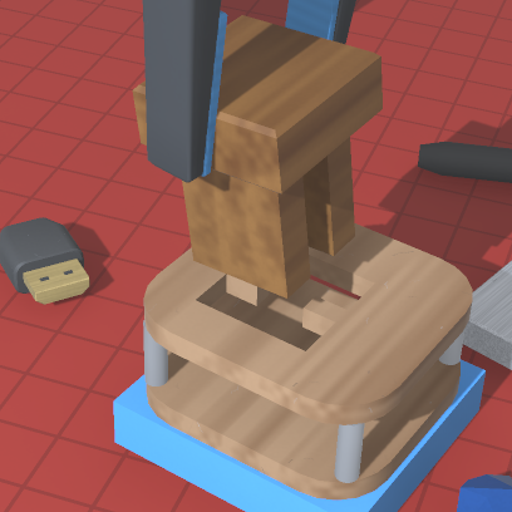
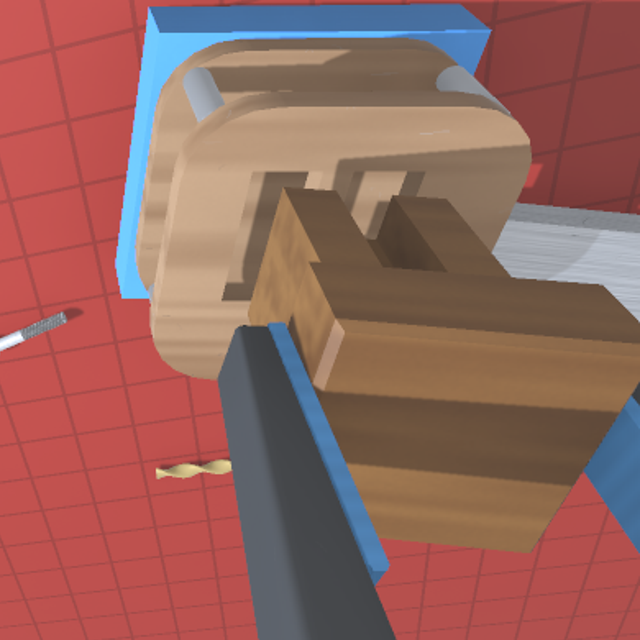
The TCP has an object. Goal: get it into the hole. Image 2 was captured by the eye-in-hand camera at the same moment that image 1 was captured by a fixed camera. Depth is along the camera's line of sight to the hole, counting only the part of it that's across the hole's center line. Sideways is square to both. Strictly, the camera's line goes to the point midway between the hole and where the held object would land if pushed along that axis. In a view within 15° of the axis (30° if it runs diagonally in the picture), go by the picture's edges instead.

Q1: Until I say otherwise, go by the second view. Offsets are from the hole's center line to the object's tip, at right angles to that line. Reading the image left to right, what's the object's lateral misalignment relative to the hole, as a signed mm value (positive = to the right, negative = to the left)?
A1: +1.9 mm

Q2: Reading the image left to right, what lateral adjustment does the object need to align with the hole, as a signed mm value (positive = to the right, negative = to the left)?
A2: -1.9 mm

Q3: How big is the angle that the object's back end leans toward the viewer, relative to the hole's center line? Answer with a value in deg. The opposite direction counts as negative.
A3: 7

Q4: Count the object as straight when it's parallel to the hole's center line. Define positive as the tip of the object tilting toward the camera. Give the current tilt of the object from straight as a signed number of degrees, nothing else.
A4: -7

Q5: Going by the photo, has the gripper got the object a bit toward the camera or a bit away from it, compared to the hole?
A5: A bit toward the camera, 2.7 mm.

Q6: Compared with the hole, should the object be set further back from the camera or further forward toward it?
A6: Further back

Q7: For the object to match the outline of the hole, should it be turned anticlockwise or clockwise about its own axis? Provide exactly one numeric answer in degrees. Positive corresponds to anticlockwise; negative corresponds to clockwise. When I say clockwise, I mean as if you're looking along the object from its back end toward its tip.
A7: 3
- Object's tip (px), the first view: (275, 251)
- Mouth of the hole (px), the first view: (286, 291)
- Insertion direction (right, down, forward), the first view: [-0.06, 0.80, 0.60]
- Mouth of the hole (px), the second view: (317, 240)
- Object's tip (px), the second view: (339, 256)
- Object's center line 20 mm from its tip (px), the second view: (380, 331)
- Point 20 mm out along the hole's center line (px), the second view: (357, 318)
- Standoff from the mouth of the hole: 8.9 mm
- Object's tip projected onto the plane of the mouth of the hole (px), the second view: (322, 224)
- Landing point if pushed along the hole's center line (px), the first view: (273, 285)

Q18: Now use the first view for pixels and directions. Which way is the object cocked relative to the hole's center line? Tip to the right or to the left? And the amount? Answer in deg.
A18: 7 degrees right
